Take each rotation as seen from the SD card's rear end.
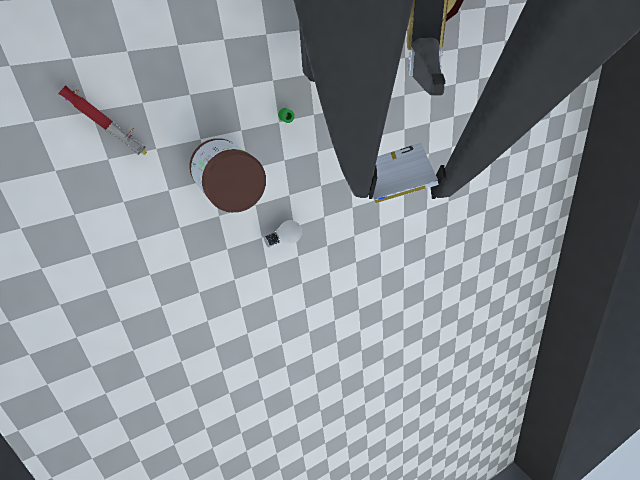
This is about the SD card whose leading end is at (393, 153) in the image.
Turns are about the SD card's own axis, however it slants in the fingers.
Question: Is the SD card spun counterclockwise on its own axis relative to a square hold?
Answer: Yes
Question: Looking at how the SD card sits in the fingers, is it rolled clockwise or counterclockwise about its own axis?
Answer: Counterclockwise
